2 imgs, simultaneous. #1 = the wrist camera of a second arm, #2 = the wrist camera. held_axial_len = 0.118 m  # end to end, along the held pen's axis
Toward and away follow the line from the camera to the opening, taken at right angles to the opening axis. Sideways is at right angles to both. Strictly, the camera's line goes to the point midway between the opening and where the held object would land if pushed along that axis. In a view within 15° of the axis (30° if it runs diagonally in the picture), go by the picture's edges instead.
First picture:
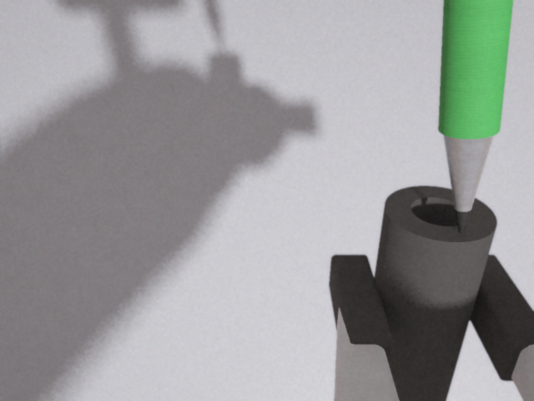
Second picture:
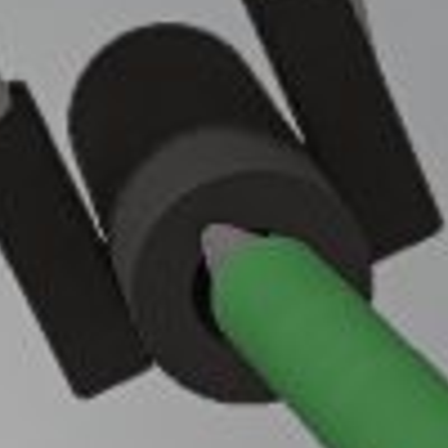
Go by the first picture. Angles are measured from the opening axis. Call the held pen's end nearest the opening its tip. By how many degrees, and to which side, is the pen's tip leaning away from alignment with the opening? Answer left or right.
8 degrees, right
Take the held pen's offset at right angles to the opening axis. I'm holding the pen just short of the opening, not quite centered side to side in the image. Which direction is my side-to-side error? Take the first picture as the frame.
Rightward.
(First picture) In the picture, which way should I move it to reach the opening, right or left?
left
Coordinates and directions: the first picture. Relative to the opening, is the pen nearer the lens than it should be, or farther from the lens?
Nearer
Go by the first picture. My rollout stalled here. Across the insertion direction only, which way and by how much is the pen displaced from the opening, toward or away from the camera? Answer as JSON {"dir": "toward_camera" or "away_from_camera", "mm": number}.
{"dir": "toward_camera", "mm": 4.8}
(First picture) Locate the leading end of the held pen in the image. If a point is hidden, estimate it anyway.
[461, 231]
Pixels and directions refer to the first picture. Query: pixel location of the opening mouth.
[439, 211]
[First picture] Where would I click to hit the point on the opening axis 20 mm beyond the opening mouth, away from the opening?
[466, 81]
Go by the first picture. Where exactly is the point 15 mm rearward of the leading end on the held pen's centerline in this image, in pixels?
[468, 130]
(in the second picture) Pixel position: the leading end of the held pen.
[201, 222]
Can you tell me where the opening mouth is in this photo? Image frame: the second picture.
[253, 290]
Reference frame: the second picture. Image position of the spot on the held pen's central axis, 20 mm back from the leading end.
[294, 319]
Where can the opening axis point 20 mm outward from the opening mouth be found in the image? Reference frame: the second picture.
[306, 394]
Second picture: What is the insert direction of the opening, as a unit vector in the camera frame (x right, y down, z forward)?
[-0.16, -0.41, 0.90]
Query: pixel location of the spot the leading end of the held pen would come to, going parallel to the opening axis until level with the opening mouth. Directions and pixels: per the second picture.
[200, 221]
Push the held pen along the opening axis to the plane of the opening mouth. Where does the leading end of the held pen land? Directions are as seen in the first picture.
[460, 233]
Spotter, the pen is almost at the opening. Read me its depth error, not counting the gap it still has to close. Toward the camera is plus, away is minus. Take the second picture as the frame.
+5.9 mm
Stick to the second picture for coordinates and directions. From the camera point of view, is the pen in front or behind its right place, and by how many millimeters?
In front, 5.9 mm
